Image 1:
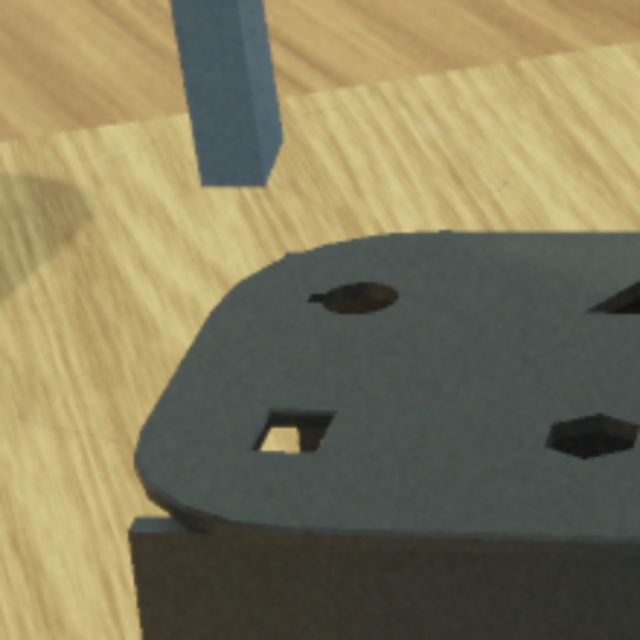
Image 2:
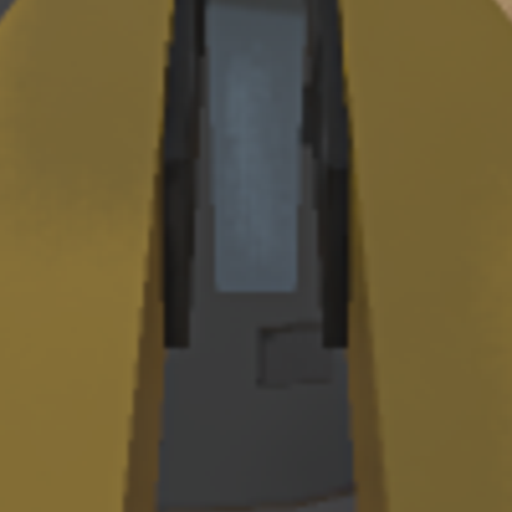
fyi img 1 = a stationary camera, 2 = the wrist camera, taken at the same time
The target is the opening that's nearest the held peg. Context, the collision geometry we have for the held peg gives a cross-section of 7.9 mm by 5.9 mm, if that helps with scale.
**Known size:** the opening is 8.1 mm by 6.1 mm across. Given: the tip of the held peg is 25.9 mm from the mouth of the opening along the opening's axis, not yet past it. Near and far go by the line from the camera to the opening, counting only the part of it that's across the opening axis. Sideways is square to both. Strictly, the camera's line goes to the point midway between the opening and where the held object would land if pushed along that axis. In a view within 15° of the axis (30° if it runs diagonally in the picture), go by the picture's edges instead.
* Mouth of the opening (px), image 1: [292, 430]
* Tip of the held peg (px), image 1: [243, 165]
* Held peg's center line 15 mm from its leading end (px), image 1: [219, 14]
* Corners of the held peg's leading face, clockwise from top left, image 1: [220, 142], [284, 142], [266, 189], [201, 190]
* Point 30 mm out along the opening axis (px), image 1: [260, 122]
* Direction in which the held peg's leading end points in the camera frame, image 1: [0.13, 0.74, 0.66]
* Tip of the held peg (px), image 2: [255, 264]
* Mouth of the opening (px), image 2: [295, 352]
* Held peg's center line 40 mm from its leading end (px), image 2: [255, 47]
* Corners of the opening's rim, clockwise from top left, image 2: [260, 326], [330, 321], [332, 379], [260, 384]
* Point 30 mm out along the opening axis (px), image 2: [248, 225]
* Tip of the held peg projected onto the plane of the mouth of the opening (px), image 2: [296, 371]
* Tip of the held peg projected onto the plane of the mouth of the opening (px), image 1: [271, 430]
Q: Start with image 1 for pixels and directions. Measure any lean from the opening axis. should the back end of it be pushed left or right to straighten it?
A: right
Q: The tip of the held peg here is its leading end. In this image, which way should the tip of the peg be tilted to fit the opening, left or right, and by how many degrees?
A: Left, 3 degrees
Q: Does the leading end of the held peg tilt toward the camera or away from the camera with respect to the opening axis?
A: Away
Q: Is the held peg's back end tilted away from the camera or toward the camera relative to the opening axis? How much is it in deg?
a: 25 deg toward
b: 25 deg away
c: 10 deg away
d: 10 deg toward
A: d
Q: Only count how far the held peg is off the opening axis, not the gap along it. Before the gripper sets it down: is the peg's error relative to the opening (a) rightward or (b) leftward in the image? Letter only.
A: b
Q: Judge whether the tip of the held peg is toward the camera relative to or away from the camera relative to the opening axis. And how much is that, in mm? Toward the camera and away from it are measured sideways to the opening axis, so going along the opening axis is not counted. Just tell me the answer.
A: Away, 0.5 mm
